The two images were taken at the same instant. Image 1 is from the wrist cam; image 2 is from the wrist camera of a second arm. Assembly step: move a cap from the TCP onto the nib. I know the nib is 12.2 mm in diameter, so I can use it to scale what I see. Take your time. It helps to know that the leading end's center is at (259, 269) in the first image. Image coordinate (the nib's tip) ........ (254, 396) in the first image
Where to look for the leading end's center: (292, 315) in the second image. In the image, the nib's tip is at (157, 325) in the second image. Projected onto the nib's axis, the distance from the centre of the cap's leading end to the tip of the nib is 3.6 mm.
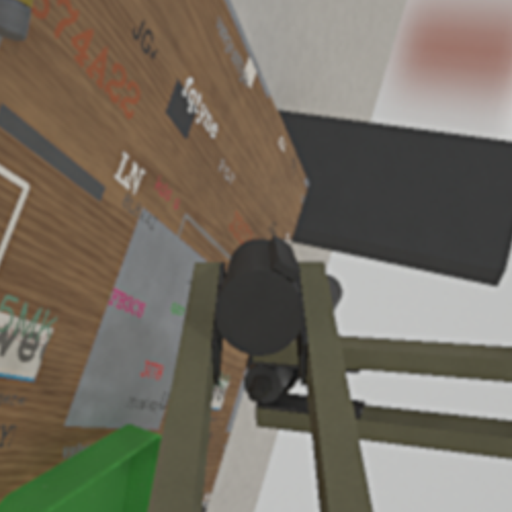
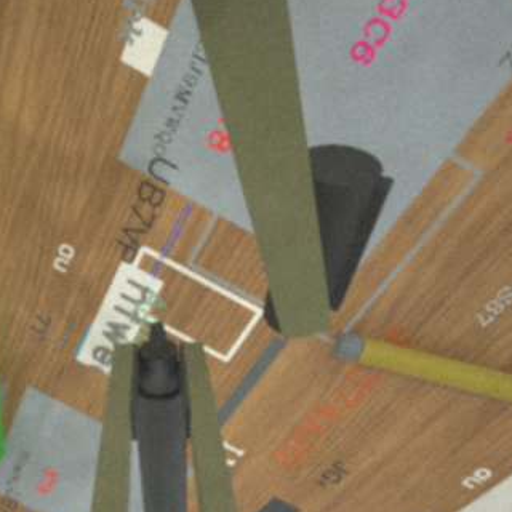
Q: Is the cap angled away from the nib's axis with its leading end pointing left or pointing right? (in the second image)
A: Left
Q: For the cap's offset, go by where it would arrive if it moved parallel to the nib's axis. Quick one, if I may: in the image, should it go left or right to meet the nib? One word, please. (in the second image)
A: left
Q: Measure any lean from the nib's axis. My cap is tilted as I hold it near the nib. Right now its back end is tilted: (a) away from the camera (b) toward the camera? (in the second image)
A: b
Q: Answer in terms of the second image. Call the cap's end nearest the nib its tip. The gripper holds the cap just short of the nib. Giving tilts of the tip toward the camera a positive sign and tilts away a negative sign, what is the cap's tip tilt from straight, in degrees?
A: -15°
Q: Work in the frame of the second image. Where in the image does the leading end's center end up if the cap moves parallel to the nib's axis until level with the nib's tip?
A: (290, 327)
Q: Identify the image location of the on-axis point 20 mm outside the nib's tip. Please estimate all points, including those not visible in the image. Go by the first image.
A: (230, 431)
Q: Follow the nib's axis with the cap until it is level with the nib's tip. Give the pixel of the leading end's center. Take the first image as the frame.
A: (263, 266)
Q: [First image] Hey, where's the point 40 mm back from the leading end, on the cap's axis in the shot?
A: (259, 313)
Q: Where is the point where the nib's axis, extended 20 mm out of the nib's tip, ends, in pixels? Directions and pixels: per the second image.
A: (154, 255)
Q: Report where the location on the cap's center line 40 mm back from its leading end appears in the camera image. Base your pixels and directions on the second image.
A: (338, 166)
